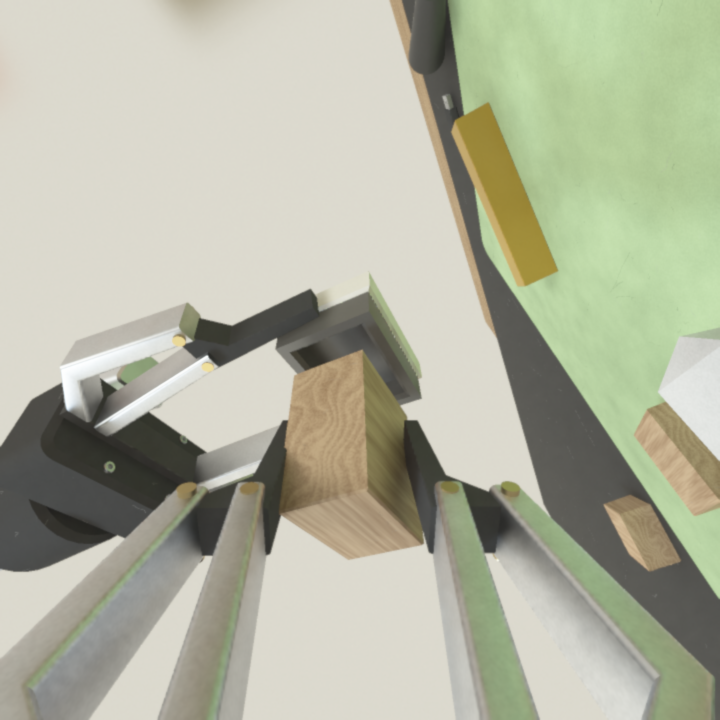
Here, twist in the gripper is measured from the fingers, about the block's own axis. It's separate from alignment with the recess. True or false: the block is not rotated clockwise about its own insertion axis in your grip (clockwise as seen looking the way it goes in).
True
